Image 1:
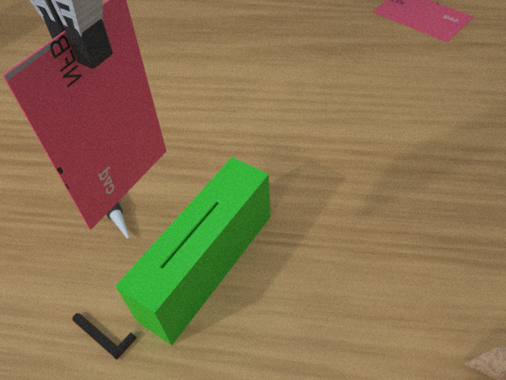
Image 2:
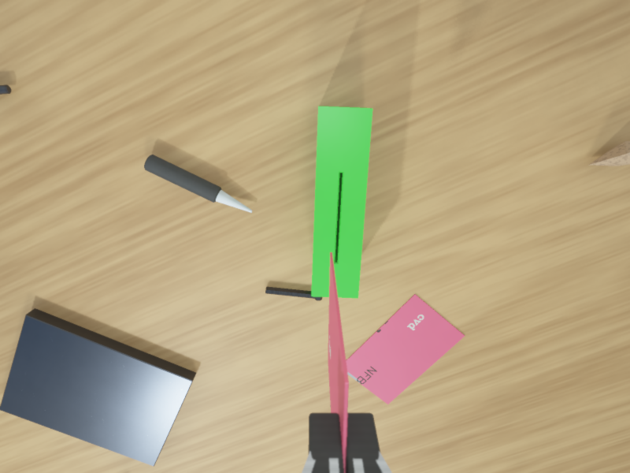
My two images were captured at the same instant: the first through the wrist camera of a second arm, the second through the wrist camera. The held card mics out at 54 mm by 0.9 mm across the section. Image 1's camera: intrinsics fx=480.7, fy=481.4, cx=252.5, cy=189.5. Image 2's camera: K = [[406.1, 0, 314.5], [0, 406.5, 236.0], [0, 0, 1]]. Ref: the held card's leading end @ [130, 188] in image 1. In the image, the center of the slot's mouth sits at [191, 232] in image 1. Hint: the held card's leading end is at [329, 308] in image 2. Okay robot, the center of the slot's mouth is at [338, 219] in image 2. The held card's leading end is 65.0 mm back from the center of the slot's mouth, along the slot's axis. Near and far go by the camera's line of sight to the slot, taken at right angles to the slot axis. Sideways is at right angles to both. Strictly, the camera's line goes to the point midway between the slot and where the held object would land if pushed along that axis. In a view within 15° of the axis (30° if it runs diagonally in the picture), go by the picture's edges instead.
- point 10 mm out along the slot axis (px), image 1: [188, 223]
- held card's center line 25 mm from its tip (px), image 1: [116, 152]
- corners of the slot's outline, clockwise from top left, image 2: [339, 174], [342, 174], [337, 261], [335, 261]
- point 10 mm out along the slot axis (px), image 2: [339, 224]
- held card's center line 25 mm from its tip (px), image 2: [332, 339]
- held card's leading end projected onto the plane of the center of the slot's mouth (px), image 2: [328, 256]
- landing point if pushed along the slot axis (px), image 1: [158, 258]
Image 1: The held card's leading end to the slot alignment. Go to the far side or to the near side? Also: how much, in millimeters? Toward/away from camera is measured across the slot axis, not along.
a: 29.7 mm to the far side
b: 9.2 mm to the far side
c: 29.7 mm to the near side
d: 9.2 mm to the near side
b
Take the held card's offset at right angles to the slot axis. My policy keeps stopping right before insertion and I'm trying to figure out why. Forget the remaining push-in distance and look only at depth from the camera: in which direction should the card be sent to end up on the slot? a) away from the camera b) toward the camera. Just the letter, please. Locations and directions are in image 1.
a
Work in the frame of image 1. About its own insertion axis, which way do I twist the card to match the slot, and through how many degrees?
Clockwise, through 1.6 degrees.
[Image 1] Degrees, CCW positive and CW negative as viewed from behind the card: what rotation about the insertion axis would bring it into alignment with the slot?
-1.6°
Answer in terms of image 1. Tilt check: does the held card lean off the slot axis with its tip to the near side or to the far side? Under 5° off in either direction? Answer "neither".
neither
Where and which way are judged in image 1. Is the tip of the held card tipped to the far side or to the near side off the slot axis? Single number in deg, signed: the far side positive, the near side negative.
1.1
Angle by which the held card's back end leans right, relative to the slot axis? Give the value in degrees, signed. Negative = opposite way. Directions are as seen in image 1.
0.7
